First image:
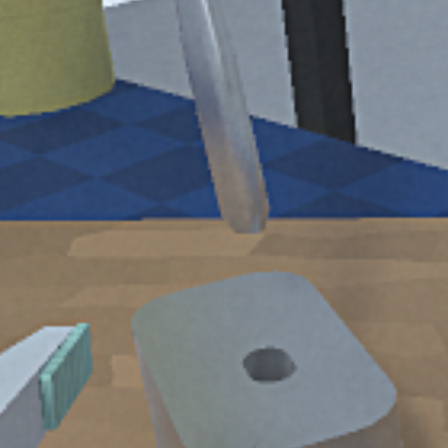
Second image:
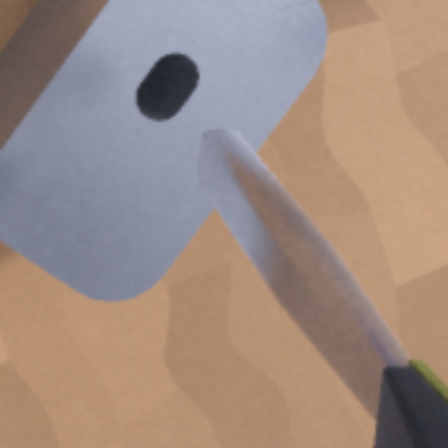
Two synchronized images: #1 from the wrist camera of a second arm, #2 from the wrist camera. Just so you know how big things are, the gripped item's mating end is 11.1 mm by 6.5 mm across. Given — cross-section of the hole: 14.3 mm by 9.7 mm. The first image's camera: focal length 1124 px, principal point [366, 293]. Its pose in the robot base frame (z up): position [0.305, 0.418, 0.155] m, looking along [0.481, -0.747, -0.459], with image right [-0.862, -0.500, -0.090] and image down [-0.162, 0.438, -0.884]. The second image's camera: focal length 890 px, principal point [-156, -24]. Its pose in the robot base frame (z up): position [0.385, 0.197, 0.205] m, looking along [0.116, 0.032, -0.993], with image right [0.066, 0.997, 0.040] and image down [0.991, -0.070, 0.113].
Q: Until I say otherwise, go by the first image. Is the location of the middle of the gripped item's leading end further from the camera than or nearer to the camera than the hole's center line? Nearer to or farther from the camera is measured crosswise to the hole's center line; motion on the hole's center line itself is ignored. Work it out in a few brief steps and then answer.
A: The first image: leading end at [249, 230], hole at [268, 364]
The second image: leading end at [210, 147], hole at [167, 87]
Let g be the gap along the axis, d the offset away from the first image's camera, and s the offset to the right in the first image
s ≈ 0.3 mm
In the first image it looks 26.6 mm out along the axis: 0.86 g + 0.5 d = 26.6
In the second image it looks 4.9 mm across the axis (down is positive): 0.96 d - 0.29 s = 4.9
Solving: g = 27.9 mm, d = 5.2 mm
Answer: Further

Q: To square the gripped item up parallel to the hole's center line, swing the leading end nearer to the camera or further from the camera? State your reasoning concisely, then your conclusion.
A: If it were straight, the gripped item would be seen about 67° from end-on
It's seen about 77° from end-on
Its rear end leans 77 - 67 = 10° further from the camera, so its leading end points nearer to the camera
Answer: Further

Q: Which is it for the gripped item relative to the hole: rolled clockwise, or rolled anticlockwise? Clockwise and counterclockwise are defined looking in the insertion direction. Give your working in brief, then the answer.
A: Across its leading end, its midline runs from [242, 233] to [256, 227]
Matched to the hole, that would run from [240, 233] to [259, 228]
So it's rolled about 30° anticlockwise
Answer: Anticlockwise

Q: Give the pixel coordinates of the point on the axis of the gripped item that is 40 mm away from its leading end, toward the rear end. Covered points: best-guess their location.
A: [203, 26]

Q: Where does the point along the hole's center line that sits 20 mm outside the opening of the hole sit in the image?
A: [255, 277]

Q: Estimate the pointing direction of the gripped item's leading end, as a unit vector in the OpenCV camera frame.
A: [0.19, 0.94, 0.30]

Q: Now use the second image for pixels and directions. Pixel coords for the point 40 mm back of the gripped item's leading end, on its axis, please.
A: [327, 303]

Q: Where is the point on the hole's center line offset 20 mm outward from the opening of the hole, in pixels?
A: [214, 114]

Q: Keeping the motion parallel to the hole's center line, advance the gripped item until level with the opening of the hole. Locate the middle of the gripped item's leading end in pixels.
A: [146, 104]

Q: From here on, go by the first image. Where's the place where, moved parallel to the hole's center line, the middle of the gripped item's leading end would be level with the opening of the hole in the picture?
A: [268, 352]

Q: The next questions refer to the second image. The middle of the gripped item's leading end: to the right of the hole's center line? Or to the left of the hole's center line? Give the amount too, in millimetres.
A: Left, 4.0 mm

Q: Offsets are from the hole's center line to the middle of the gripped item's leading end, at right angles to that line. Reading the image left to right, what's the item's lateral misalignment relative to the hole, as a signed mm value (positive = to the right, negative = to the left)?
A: -4.0 mm

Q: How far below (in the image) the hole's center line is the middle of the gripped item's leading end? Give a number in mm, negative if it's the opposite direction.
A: 3.3
